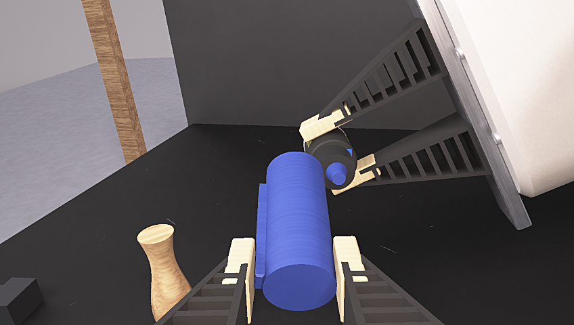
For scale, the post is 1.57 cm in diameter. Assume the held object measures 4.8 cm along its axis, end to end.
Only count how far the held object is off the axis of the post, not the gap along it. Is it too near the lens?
Yes
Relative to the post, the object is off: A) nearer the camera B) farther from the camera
A
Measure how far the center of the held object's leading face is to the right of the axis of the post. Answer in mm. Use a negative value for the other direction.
-14
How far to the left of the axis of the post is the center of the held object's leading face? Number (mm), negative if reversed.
14
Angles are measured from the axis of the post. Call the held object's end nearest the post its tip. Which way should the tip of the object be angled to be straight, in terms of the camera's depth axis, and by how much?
Away from the camera, 18°
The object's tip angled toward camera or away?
toward
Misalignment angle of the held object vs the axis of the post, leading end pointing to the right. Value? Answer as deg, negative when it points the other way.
6
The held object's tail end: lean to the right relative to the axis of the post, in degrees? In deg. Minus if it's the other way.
-6
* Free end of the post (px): (339, 178)
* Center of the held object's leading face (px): (294, 173)
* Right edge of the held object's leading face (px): (322, 168)
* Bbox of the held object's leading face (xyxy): [266, 151, 323, 195]
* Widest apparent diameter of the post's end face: 13 px
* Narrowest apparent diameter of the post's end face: 12 px
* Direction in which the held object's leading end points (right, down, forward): [-0.01, -0.61, 0.79]
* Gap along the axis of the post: 6 mm
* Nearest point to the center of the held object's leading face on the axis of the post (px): (341, 184)
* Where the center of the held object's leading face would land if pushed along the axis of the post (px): (294, 168)
